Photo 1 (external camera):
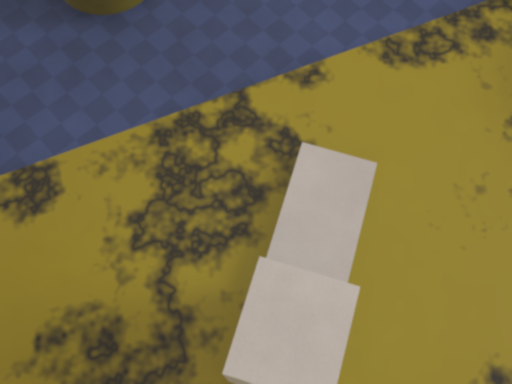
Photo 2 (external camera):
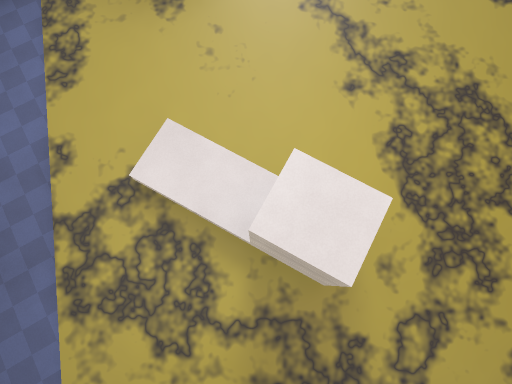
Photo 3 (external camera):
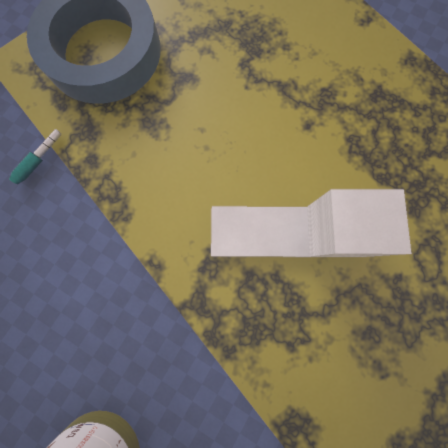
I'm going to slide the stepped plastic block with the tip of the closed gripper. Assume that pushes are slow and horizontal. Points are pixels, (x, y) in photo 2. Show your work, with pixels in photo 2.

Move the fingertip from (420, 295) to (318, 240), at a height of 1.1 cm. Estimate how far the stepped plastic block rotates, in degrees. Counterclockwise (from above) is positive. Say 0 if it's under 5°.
Center of mass: (285, 213)
Looking along the push, its line passes 0.2 cm left of the center of mass.
That leaves almost no lever to turn it.
Answer: 0
